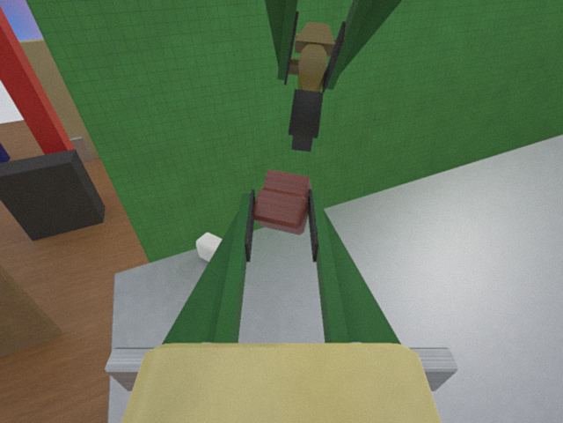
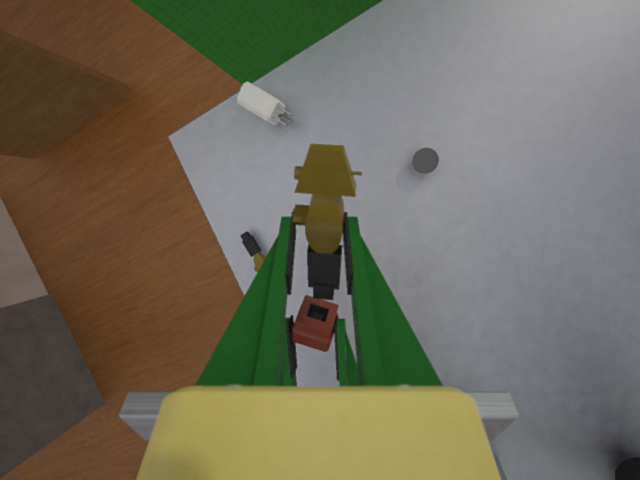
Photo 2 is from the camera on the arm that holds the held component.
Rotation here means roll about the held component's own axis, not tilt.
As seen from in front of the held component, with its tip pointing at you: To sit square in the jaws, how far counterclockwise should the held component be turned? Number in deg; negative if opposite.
-6
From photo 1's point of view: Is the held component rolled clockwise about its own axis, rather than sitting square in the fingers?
no
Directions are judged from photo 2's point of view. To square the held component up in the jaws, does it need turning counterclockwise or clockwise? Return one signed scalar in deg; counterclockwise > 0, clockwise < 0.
6
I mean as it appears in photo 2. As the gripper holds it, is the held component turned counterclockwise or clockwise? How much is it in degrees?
clockwise, 6°
